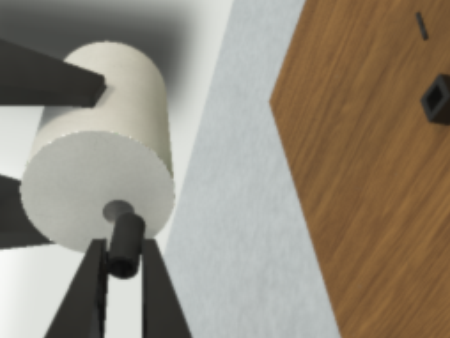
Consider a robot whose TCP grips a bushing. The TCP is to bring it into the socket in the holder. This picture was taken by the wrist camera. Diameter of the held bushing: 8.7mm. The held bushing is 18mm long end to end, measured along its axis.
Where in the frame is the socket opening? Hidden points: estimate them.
[118, 212]
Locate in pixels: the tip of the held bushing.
[130, 224]
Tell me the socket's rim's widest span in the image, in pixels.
32 px
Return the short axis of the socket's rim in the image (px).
25 px
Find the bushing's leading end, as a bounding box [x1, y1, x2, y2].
[115, 212, 145, 236]
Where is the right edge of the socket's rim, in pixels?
[134, 213]
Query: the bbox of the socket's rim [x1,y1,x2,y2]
[102, 199, 134, 225]
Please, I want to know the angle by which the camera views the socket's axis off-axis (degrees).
38°
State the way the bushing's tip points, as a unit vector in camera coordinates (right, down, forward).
[0.12, -0.60, 0.79]
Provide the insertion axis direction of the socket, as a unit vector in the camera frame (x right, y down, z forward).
[0.01, -0.60, 0.80]
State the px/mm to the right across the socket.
3.6
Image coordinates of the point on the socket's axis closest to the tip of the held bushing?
[118, 217]
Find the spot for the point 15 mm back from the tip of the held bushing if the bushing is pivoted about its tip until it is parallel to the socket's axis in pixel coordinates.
[129, 261]
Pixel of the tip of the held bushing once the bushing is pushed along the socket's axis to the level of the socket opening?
[130, 220]
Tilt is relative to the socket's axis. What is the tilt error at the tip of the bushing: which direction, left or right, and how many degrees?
Right, 6°
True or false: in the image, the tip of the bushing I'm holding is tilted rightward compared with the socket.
True
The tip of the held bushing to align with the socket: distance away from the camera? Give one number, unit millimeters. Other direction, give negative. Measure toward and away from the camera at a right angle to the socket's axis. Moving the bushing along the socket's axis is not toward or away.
-2.6
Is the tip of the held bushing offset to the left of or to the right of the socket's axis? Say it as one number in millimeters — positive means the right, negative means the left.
3.4
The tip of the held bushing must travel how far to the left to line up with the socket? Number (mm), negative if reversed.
3.4
